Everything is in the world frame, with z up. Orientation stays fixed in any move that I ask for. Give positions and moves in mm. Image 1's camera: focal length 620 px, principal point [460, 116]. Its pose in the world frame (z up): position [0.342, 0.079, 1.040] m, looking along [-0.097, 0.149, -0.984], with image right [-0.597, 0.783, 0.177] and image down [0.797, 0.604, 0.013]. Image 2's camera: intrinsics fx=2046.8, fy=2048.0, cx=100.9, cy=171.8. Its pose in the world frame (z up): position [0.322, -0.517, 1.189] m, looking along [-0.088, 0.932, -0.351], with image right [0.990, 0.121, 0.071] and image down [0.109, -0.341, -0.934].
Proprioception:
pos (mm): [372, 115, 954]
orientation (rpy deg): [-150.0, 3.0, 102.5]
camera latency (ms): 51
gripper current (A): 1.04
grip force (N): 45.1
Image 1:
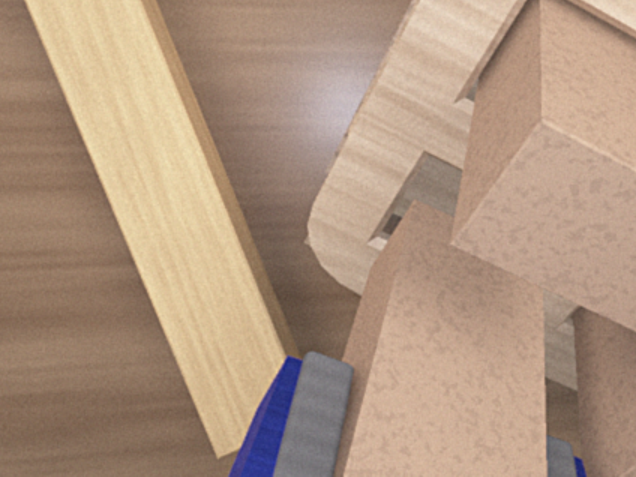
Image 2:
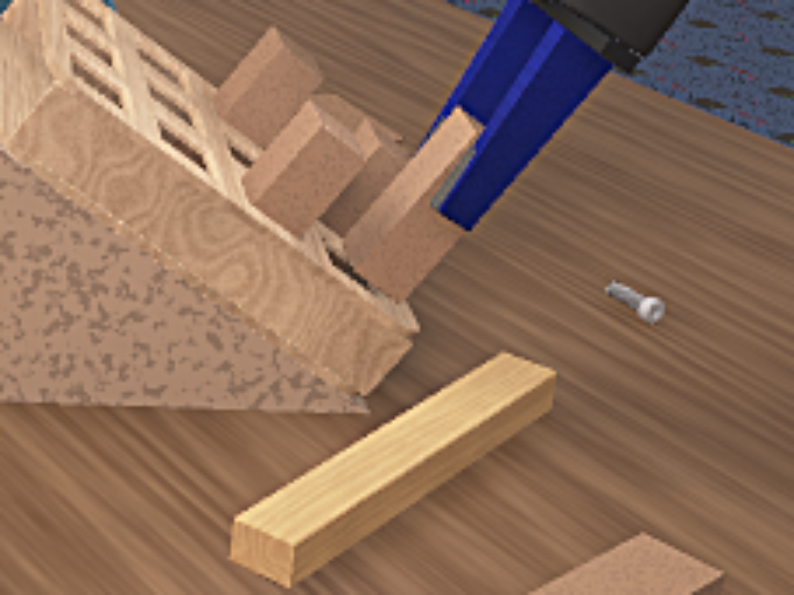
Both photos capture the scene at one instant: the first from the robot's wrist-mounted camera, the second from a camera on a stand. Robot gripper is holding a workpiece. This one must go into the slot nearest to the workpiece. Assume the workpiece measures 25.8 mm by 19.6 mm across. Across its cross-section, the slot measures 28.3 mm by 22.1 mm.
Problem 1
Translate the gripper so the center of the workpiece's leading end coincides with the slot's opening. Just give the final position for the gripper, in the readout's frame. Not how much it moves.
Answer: [366, 114, 956]
